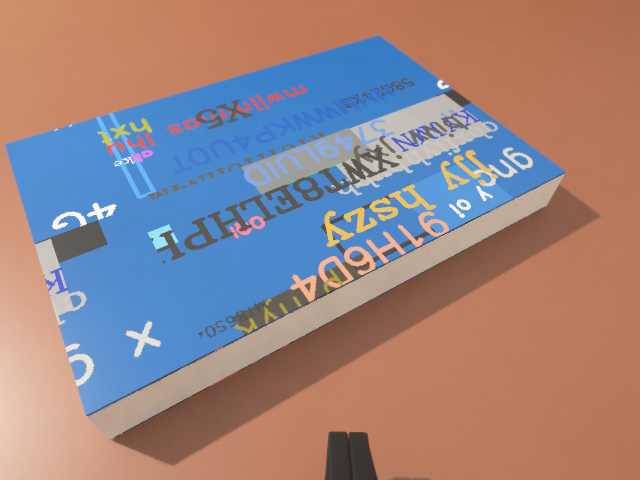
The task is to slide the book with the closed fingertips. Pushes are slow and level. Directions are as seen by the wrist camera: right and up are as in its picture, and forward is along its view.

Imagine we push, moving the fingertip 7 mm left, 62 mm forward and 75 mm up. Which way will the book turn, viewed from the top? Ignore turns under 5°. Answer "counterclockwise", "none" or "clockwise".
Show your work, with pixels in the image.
The push goes from [347, 448] to [321, 186].
In the image, it goes mostly up.
The center of mass is at [285, 176]. Projected to the push's height, it's at [285, 168].
The push's line passes right of the center of mass.
Pushing up, right of the center of mass, turns it counterclockwise.
Answer: counterclockwise
